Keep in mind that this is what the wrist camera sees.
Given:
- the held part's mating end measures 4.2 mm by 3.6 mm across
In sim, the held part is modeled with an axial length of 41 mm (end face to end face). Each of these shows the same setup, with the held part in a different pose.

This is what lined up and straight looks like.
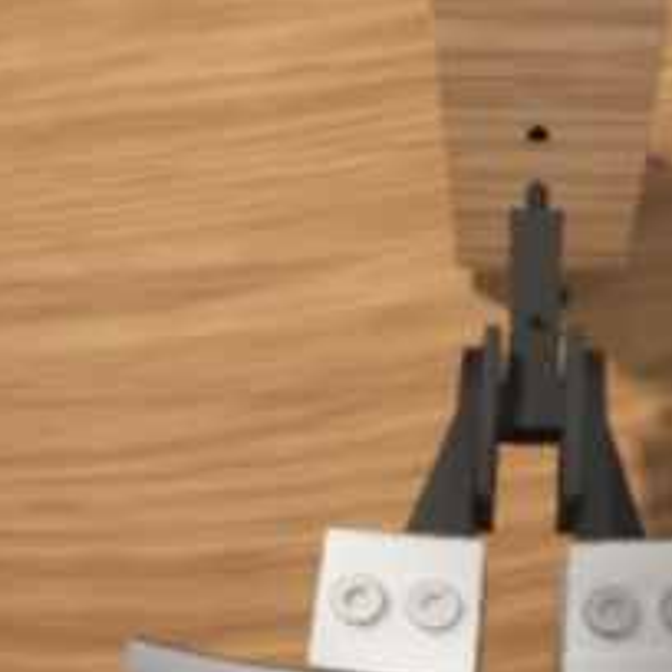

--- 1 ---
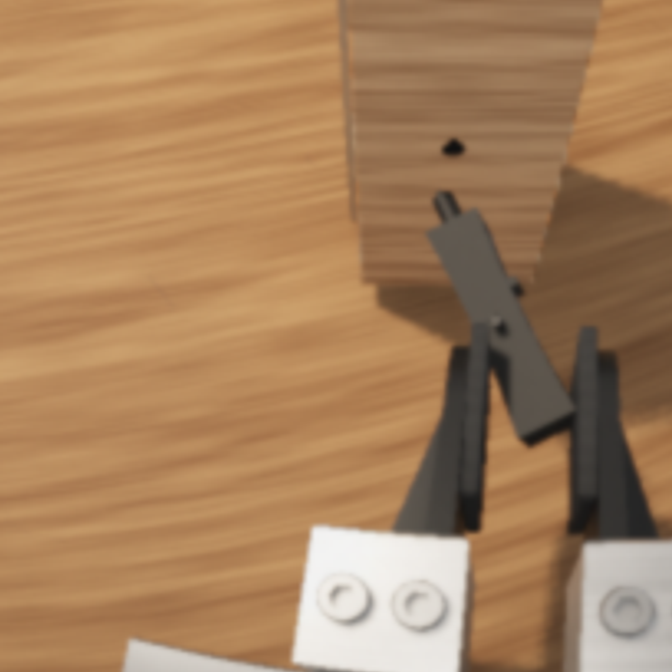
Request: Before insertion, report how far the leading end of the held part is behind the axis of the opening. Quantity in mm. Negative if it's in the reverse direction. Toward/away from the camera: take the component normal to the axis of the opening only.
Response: +2.1
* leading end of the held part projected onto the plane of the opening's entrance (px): (440, 157)
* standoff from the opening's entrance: 7.9 mm

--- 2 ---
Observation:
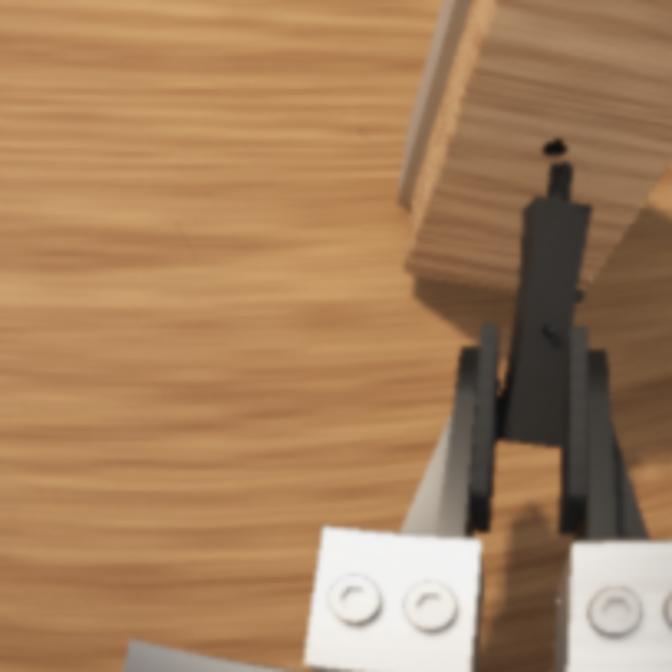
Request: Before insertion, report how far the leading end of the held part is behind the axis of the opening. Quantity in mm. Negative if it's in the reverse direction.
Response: -0.2
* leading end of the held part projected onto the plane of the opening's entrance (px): (561, 148)
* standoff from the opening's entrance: 3.5 mm

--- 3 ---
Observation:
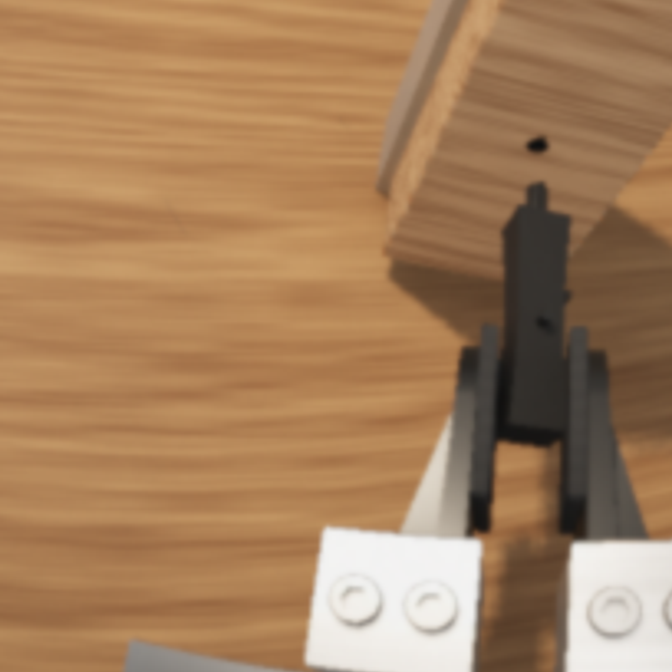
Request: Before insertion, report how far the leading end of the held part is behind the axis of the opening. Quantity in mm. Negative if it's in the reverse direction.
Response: -0.1
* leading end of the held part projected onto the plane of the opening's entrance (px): (537, 145)
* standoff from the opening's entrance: 8.8 mm

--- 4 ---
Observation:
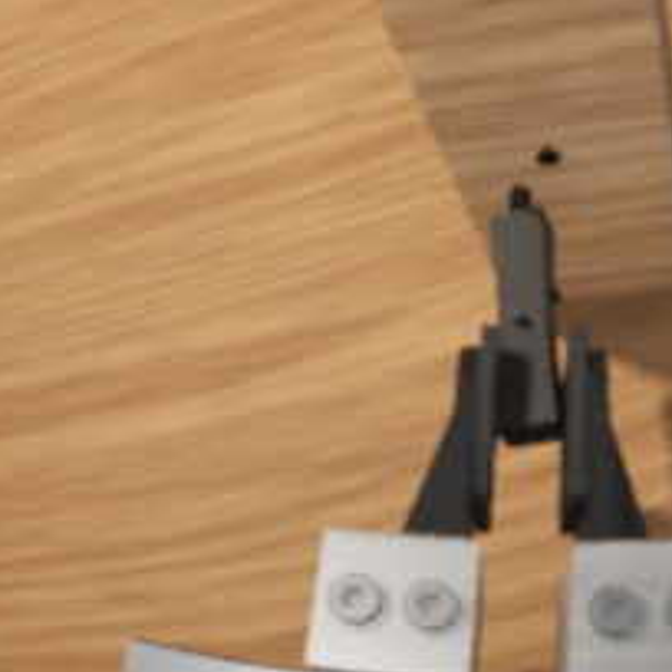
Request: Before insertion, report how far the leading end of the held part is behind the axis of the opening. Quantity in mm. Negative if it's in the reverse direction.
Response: +8.5
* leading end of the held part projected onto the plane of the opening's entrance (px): (520, 191)
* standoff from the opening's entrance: 0.2 mm

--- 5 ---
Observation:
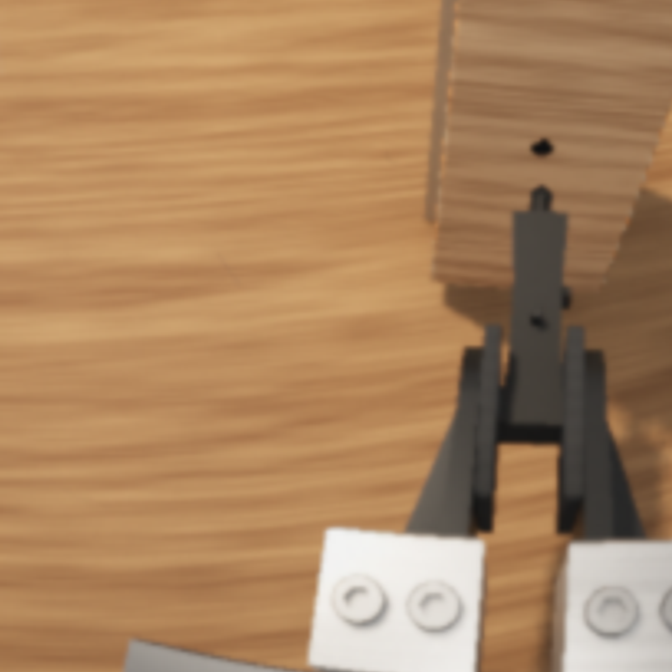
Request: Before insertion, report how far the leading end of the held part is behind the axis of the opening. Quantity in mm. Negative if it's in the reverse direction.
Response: +2.1
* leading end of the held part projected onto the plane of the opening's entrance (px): (541, 156)
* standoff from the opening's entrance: 7.7 mm

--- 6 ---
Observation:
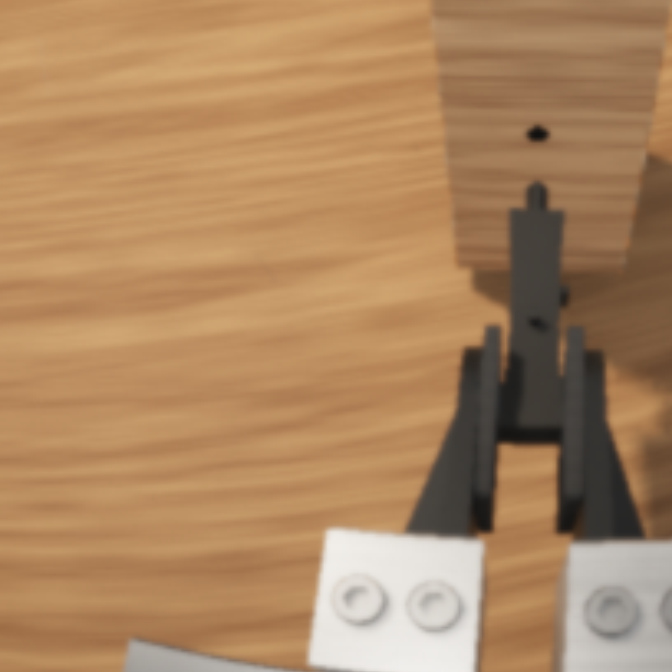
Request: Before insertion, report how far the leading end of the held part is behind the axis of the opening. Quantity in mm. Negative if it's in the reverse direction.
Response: -0.2
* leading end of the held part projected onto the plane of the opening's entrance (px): (537, 134)
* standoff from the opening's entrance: 11.3 mm

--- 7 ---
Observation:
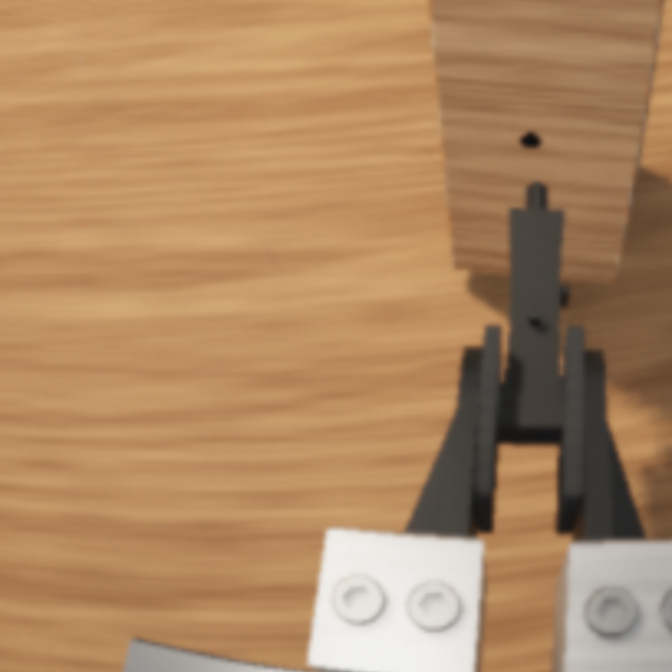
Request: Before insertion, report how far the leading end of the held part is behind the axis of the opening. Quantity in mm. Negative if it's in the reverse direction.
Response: -4.8
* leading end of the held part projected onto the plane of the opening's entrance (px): (545, 124)
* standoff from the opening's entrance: 13.7 mm
